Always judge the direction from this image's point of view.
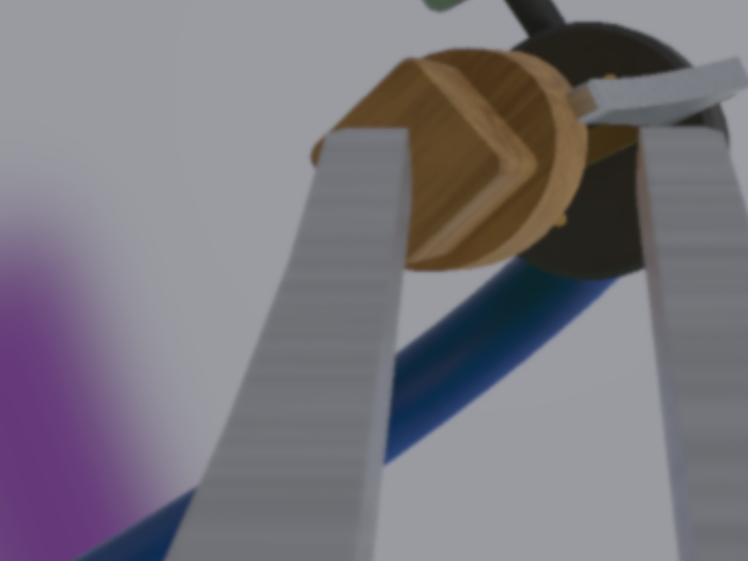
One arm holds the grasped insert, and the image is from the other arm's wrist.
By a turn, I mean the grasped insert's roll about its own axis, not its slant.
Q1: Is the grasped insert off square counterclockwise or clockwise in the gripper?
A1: counterclockwise

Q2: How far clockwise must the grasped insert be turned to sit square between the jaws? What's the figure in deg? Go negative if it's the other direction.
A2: 17
